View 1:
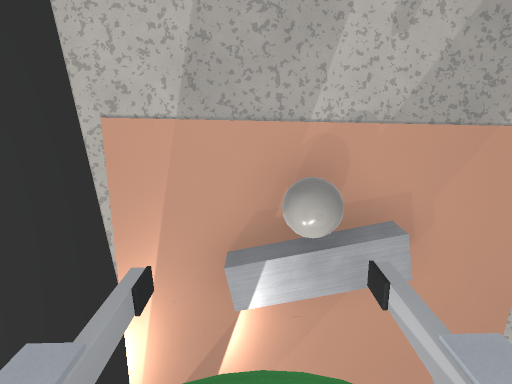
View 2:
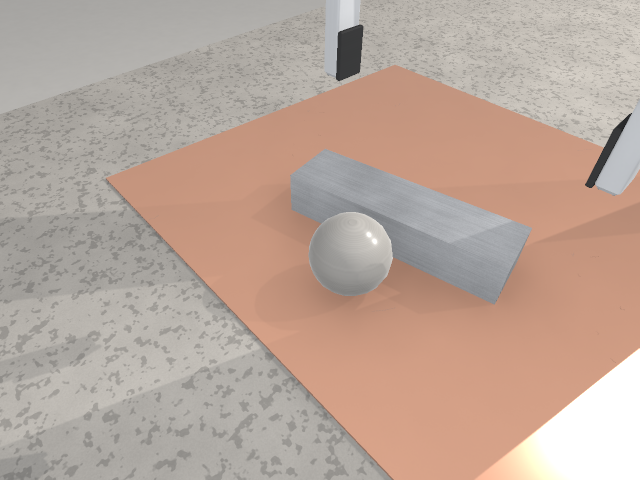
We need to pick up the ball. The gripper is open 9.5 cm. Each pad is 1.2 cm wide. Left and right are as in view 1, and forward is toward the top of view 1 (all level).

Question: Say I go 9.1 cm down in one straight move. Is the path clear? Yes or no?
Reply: No
